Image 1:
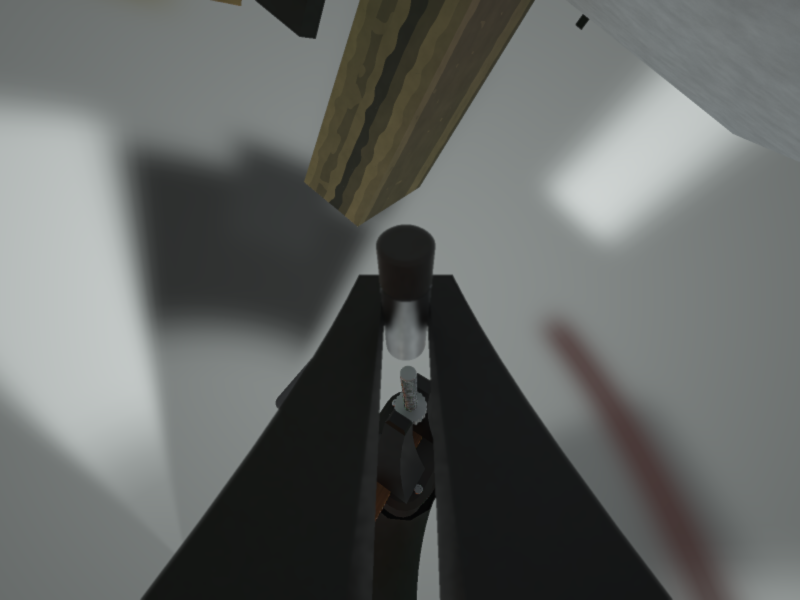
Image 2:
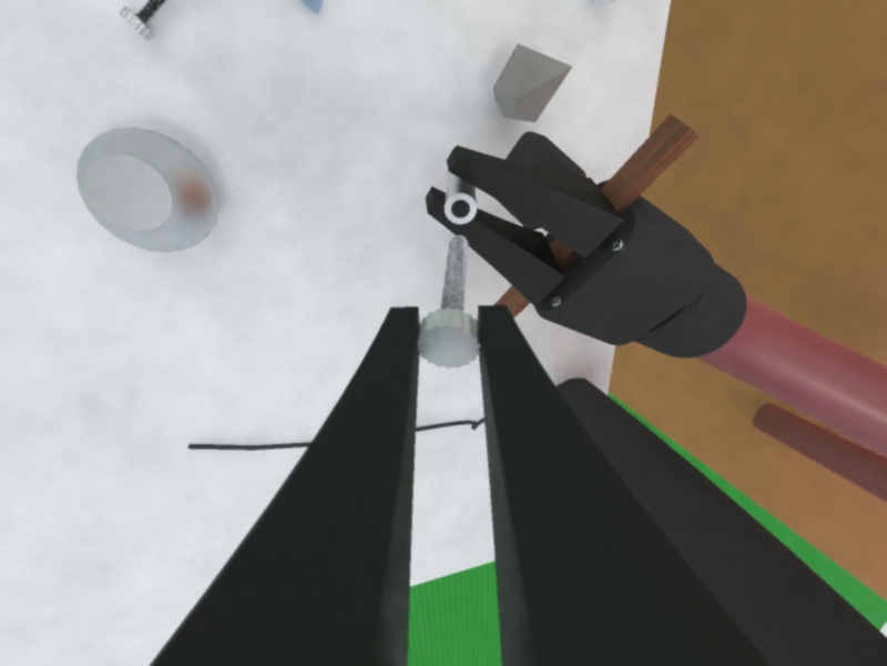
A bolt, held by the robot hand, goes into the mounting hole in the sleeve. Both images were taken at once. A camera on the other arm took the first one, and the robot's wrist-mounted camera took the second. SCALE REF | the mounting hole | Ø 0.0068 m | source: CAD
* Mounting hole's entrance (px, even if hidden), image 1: [405, 342]
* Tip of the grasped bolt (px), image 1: [408, 373]
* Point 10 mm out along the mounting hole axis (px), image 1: [405, 357]
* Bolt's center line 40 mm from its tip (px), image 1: [410, 406]
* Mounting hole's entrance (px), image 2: [460, 209]
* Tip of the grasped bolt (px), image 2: [458, 243]
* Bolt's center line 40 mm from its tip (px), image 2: [449, 336]
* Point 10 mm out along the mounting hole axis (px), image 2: [460, 222]
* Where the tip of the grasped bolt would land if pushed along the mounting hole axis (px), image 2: [459, 211]
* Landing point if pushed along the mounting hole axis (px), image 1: [408, 342]
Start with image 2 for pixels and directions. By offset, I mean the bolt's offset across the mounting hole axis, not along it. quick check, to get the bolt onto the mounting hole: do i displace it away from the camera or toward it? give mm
toward the camera, 0.7 mm
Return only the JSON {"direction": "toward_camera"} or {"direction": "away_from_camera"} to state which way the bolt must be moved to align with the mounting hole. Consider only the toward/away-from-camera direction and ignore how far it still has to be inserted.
{"direction": "toward_camera"}
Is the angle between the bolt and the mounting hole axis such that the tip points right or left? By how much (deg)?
Right, 3 degrees
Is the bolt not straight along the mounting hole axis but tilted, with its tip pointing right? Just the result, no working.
Yes
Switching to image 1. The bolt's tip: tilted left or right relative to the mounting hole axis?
Left
